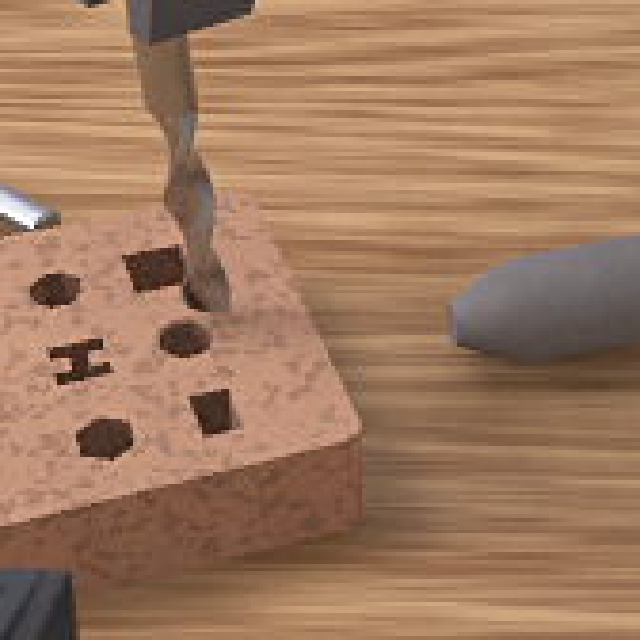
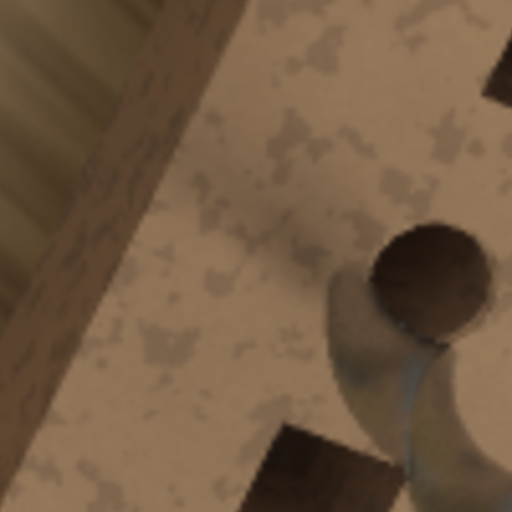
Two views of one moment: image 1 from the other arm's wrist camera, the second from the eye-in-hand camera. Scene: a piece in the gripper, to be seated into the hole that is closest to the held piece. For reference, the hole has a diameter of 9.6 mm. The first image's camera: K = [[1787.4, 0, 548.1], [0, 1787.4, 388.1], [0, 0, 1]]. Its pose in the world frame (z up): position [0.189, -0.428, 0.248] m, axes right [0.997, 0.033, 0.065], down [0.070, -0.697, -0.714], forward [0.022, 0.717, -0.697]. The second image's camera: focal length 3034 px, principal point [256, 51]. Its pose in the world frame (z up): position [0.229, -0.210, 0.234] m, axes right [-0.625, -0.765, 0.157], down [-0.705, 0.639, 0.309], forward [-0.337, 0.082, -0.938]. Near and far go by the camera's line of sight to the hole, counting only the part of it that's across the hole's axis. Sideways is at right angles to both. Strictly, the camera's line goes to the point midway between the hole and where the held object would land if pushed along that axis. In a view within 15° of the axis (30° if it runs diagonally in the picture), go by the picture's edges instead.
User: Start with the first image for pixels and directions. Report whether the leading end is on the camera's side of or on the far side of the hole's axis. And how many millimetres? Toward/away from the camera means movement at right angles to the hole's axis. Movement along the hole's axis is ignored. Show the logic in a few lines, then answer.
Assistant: The first image: leading end at [207, 305], hole at [186, 337]
The second image: leading end at [362, 316], hole at [431, 284]
Let g be the gap along the axis, d the offset away from the first image's camera, and s the offset to the right in the first image
s ≈ 4.4 mm
In the first image it looks 5.5 mm out along the axis: 0.74 g + 0.68 d - 0.01 s = 5.5
In the second image it looks -5.7 mm across the axis (right is positive): -0.91 d - 0.42 s = -5.7
Solving: g = 3.6 mm, d = 4.2 mm
Final answer: far side, 4.2 mm

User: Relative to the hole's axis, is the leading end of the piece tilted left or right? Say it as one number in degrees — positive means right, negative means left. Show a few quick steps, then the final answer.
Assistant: Leading end at [207, 305]
50 mm back along its center line: [168, 82]
If it were straight, that would be at [186, 77]
The difference has a component of 19.2 px left
At about 6.24 px/mm, that's 19.2 / 6.24 = 3.1 mm
Its tail end leans asin(3.1 / 50) = 4° that way, so its leading end points right
Final answer: 4

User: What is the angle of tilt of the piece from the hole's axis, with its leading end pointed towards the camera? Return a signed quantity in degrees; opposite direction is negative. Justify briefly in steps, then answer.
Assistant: If it were straight, the piece would be seen about 48° from end-on
It's seen about 47° from end-on
Its tail end leans 48 - 47 = 1° towards the camera, so its leading end points away from the camera
Final answer: -1
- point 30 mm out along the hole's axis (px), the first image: [172, 208]
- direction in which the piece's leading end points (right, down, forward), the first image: [-0.01, 0.69, 0.72]
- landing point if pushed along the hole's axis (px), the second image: [353, 297]
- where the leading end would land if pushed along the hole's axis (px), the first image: [208, 319]
